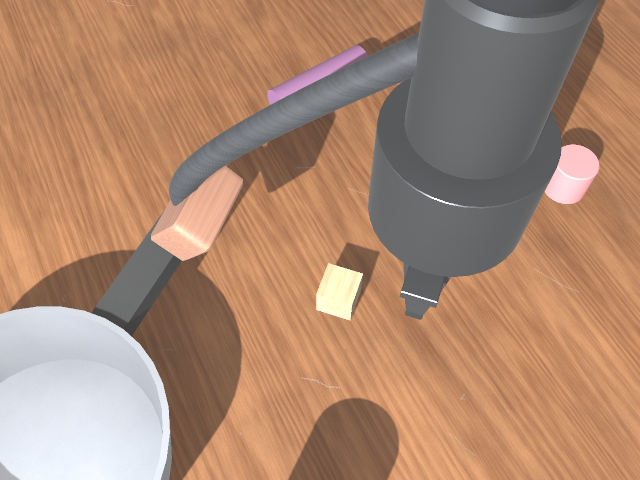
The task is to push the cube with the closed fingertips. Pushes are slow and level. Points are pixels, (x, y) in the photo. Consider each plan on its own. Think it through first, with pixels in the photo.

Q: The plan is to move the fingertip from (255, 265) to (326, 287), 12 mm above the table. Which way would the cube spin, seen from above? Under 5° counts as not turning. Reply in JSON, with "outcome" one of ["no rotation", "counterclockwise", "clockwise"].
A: Center of mass: (339, 292)
The line of the push goes through the center of mass.
That leaves almost no lever to turn it.
Answer: {"outcome": "no rotation"}

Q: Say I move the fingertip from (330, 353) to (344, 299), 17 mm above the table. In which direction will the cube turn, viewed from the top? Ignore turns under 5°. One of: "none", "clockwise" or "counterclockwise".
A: Center of mass: (339, 292)
Looking along the push, its line passes 5 mm right of the center of mass.
Pushing on the right turns it counterclockwise.
Answer: counterclockwise
